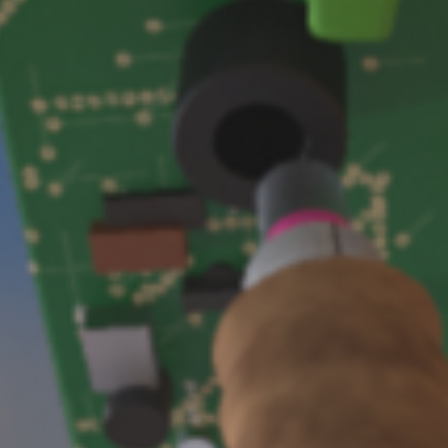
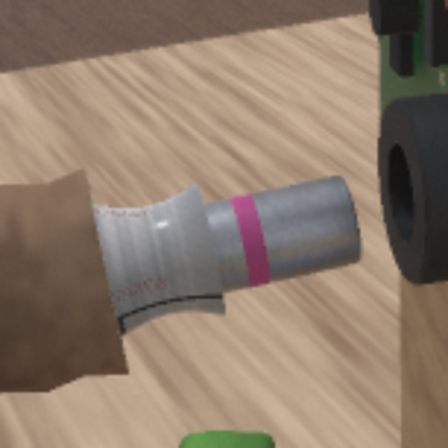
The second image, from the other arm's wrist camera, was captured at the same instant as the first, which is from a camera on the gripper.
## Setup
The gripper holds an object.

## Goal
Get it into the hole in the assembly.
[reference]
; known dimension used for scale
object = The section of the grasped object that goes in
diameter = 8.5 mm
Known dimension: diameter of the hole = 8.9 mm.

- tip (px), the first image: [300, 195]
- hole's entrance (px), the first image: [259, 143]
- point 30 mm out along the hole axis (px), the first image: [250, 345]
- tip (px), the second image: [350, 218]
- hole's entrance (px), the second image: [400, 192]
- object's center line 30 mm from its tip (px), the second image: [31, 286]
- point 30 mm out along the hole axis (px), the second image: [66, 228]
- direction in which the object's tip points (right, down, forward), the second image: [0.96, -0.20, 0.17]
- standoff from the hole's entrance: 4 mm
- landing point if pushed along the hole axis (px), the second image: [390, 214]
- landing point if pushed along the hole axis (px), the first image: [301, 173]

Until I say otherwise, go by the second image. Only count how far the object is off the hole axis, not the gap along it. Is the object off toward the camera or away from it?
away

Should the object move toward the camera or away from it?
toward

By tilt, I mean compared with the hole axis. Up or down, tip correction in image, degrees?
Down 6°

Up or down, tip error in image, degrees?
Up 6°

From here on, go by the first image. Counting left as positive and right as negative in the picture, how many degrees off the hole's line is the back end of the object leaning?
-6°

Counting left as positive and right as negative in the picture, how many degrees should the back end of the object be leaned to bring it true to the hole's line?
6°
